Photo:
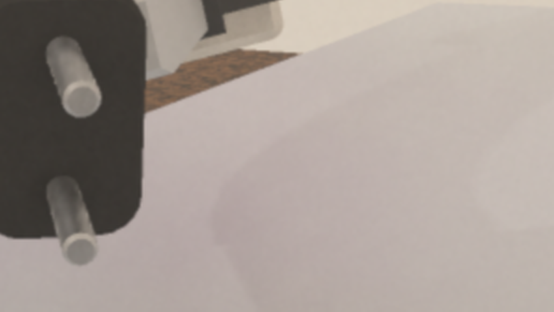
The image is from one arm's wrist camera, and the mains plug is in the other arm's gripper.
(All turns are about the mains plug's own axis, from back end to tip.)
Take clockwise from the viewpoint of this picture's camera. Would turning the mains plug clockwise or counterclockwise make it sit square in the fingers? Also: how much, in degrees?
counterclockwise, 14°

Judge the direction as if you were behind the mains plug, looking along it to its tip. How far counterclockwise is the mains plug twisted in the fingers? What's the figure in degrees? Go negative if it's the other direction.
14

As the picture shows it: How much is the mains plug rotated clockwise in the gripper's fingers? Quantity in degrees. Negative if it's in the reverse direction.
14
